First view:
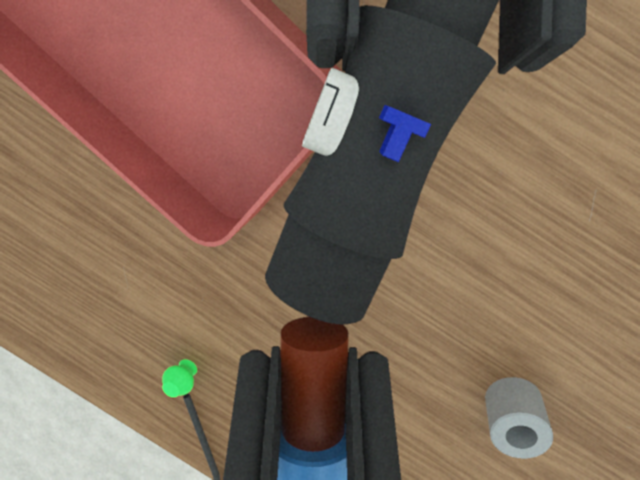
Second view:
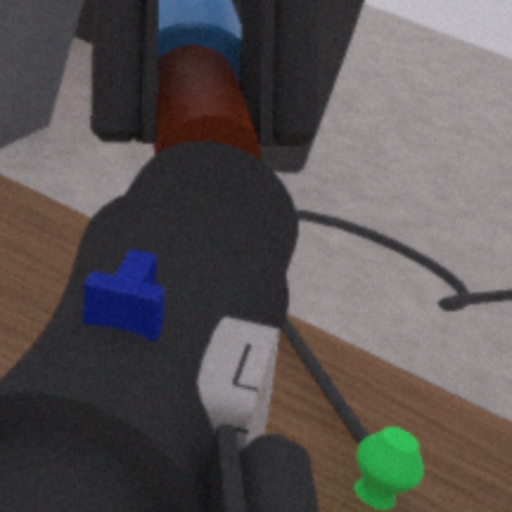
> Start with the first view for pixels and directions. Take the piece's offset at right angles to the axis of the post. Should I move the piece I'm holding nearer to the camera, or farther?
I should move it nearer.
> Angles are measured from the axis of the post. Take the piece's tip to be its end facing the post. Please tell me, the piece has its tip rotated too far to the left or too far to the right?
Too far to the left.
